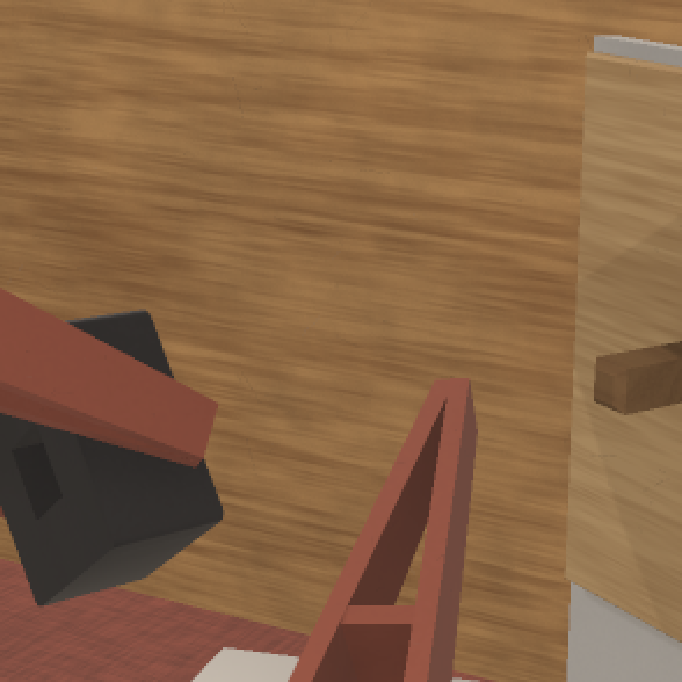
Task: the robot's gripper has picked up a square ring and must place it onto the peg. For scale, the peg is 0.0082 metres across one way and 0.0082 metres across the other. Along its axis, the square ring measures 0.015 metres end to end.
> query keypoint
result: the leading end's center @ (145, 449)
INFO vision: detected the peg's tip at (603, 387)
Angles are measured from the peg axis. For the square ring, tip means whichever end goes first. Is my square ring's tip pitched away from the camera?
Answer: Yes.
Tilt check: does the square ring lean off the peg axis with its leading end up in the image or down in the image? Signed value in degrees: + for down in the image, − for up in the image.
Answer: -1.3
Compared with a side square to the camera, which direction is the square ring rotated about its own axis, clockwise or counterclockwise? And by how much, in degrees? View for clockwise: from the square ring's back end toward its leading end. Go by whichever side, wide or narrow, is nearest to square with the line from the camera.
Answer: Counterclockwise, 14.5 deg
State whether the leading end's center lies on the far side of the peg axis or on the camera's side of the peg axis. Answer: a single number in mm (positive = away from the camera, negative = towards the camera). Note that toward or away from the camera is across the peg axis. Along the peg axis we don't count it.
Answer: -6
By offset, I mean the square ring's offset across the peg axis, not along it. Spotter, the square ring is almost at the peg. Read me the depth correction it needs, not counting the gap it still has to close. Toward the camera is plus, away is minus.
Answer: -6 mm
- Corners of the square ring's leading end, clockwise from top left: (148, 305), (227, 517), (142, 581), (71, 388)
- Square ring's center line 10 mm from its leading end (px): (71, 464)
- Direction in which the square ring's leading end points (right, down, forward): [0.69, -0.21, 0.69]
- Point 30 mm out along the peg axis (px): (455, 416)
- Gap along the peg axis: 82 mm
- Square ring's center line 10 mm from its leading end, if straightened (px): (69, 463)
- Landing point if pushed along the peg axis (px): (621, 360)
